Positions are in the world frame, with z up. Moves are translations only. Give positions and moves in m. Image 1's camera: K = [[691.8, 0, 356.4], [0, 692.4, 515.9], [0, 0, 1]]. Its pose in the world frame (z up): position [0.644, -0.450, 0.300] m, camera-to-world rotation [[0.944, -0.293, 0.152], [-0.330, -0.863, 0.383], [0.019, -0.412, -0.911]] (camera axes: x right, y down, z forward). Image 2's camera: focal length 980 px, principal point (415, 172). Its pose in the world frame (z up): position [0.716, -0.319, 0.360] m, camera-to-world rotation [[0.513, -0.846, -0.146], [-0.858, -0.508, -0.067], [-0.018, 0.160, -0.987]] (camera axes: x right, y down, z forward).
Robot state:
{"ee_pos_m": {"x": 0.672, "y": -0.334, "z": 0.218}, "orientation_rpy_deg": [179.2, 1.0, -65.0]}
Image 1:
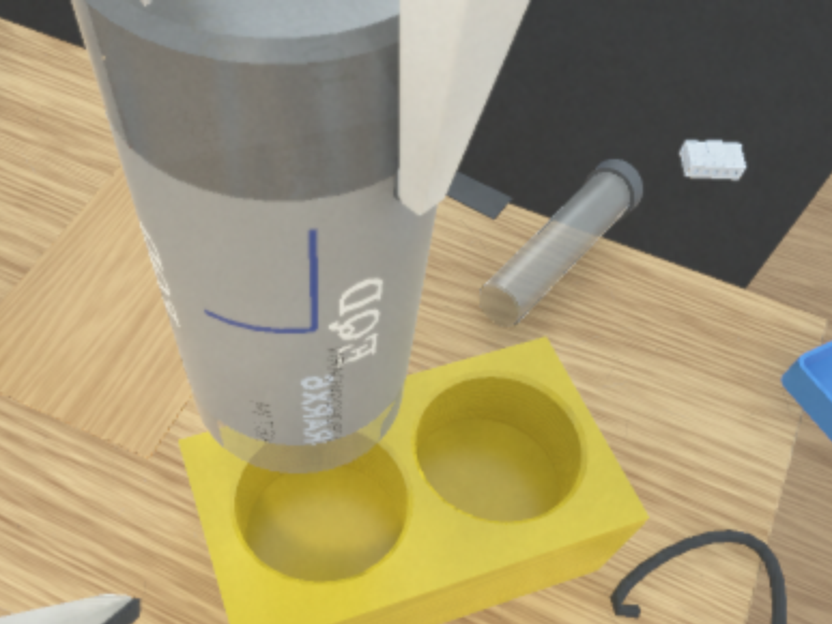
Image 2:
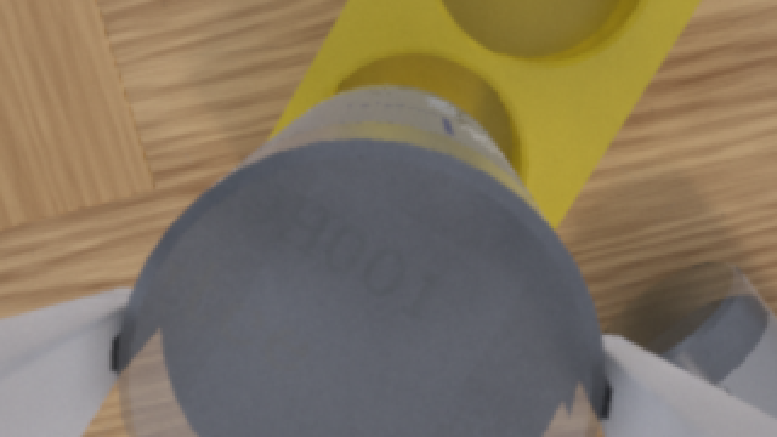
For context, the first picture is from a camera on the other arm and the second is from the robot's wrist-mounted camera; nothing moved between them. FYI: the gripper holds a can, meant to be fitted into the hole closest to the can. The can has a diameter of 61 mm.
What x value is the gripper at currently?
0.672
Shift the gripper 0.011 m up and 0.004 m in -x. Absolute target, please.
{"x": 0.668, "y": -0.334, "z": 0.229}
